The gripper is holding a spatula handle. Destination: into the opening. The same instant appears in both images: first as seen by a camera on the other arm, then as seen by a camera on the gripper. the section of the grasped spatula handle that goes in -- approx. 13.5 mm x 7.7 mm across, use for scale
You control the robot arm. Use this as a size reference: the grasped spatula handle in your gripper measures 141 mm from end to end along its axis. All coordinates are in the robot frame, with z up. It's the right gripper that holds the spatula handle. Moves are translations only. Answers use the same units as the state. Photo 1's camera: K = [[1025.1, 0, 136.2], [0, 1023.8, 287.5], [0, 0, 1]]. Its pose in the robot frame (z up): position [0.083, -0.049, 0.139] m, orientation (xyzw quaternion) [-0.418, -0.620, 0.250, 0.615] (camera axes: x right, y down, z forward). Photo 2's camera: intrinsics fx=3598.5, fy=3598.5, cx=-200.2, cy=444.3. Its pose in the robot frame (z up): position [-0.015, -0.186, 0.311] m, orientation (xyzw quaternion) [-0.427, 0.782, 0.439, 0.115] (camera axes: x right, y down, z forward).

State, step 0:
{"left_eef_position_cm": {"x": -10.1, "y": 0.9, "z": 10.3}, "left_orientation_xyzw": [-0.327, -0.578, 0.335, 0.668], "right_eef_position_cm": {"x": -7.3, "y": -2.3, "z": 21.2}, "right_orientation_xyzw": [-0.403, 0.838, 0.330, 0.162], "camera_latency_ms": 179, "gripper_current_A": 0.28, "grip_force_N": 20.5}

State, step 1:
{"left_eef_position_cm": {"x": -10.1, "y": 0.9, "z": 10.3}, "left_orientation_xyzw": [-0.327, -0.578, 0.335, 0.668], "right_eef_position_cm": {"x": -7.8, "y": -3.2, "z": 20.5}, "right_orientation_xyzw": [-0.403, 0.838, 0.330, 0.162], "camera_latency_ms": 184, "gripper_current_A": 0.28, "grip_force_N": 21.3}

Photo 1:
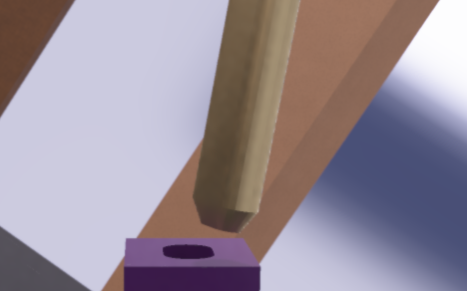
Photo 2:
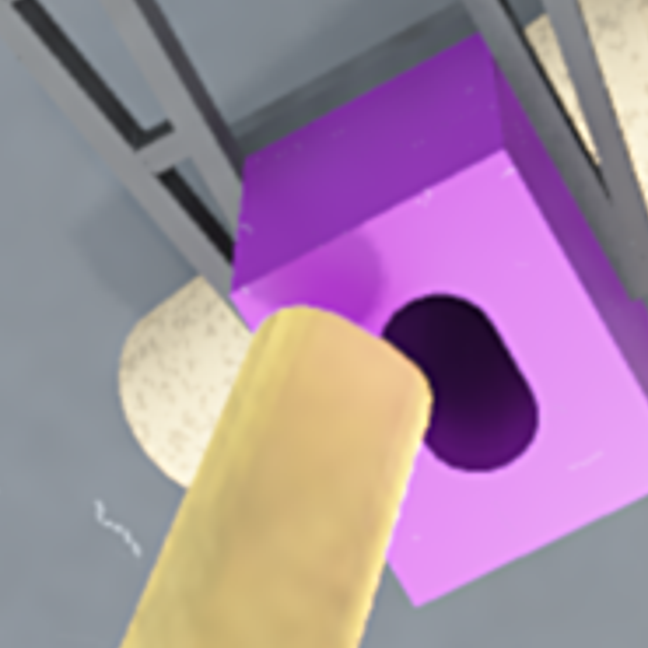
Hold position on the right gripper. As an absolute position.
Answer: {"x": -7.8, "y": -3.2, "z": 20.5}
